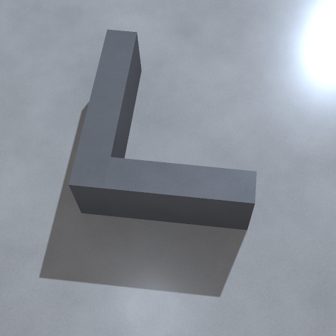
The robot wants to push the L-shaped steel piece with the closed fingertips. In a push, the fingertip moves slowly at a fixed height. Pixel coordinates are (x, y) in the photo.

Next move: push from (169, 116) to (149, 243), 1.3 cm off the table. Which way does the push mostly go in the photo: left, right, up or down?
down

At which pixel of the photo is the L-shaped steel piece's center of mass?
(138, 149)

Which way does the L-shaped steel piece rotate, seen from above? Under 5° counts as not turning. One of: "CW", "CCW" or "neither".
CW
